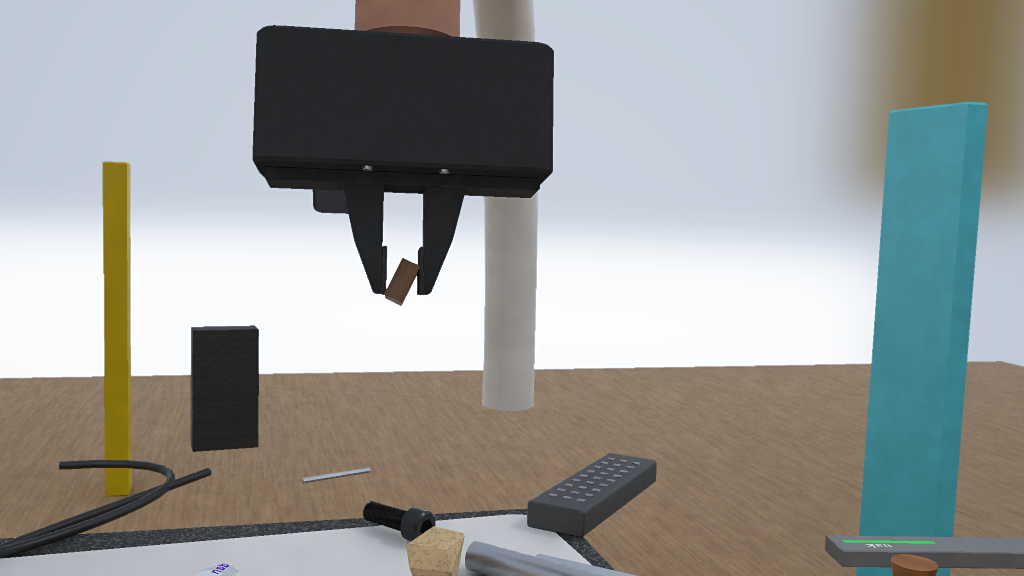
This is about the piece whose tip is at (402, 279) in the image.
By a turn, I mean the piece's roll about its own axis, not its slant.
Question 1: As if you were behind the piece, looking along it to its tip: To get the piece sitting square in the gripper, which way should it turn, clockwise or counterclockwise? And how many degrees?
clockwise, 25 deg
